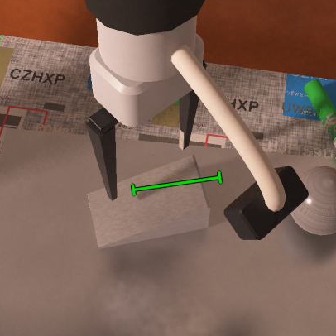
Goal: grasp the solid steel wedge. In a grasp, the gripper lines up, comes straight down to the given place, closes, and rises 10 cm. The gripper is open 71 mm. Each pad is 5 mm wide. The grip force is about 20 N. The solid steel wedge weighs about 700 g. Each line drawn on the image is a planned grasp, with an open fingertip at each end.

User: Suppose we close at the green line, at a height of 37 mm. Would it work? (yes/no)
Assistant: no
